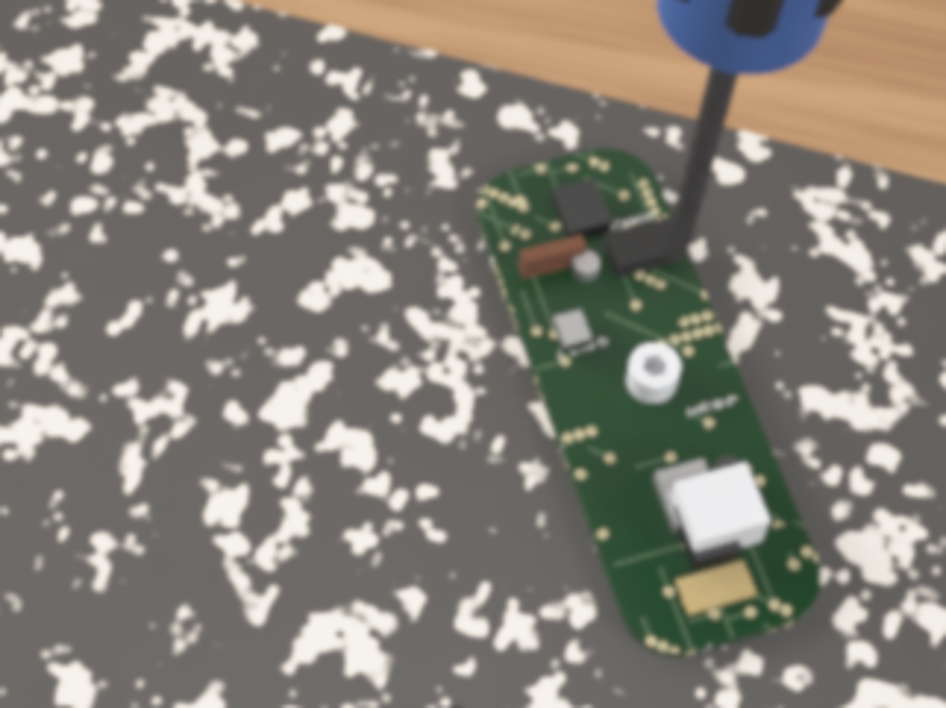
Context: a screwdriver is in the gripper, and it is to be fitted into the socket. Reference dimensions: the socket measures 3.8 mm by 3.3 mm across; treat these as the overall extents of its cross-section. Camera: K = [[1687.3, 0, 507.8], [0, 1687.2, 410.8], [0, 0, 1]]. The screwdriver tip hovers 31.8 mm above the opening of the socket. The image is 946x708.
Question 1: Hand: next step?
It's lined up and straight, so slide it straight in.
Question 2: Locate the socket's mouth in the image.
(655, 365)
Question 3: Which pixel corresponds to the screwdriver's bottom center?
(676, 251)
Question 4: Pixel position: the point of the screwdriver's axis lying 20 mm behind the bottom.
(699, 163)
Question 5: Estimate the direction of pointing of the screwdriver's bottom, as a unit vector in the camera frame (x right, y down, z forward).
[-0.05, 0.45, 0.89]
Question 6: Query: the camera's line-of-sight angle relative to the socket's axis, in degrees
29
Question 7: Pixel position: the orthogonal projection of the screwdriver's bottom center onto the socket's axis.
(680, 249)
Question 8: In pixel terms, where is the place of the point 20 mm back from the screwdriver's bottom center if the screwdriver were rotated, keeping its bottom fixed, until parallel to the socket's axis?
(695, 162)
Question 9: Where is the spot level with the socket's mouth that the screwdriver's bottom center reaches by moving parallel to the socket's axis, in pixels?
(651, 367)
